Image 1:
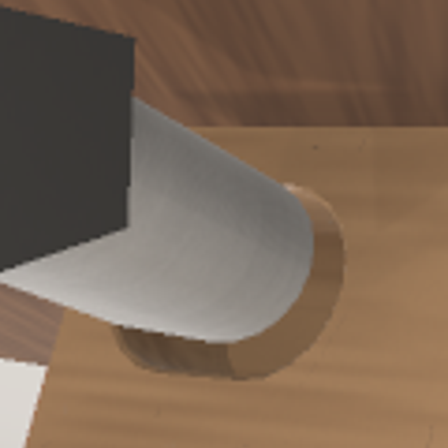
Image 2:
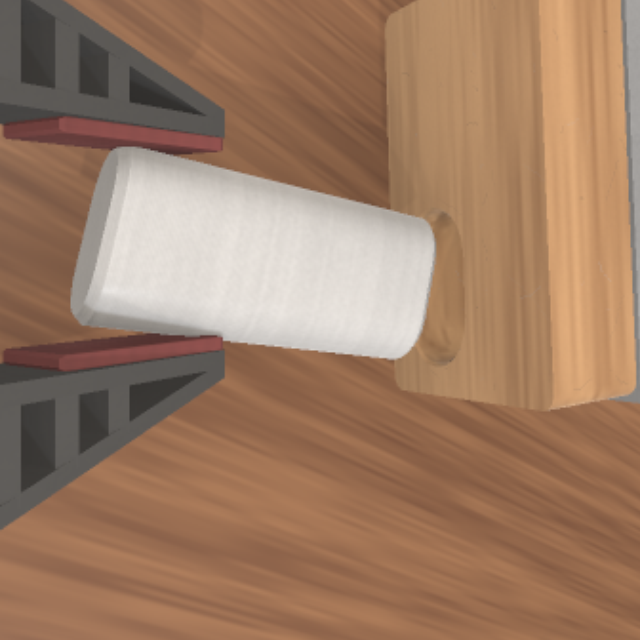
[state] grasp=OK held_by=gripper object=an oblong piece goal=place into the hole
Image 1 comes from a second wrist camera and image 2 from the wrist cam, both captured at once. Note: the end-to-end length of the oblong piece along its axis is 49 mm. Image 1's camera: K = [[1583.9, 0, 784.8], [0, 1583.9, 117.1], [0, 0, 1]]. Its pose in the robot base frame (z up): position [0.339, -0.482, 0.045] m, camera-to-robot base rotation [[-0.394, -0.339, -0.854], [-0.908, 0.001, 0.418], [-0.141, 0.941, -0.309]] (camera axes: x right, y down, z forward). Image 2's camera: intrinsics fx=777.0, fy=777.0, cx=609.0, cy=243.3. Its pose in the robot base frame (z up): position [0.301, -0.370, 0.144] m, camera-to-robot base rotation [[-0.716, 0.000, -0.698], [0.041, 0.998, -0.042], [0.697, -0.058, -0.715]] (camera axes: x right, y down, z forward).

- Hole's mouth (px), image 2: (434, 287)

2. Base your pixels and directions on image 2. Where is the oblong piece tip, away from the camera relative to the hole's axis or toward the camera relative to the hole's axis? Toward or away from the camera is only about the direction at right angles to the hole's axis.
Away

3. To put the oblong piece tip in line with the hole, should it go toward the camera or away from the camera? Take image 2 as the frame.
Toward
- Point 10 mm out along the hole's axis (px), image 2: (384, 289)
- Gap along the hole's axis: 4.1 mm
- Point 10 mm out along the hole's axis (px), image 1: (147, 250)
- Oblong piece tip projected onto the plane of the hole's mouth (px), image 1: (226, 265)
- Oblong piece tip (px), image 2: (411, 288)
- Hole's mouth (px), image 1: (223, 278)
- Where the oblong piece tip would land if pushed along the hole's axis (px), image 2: (430, 287)

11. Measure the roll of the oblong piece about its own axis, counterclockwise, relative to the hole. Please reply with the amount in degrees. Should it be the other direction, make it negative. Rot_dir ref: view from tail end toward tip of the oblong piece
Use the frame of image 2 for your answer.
-3
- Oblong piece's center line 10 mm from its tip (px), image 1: (134, 225)
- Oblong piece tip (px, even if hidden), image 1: (196, 254)

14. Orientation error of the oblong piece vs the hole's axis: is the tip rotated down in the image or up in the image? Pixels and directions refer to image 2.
Down
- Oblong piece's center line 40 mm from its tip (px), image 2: (169, 244)
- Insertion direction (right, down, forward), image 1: [0.39, 0.34, 0.85]
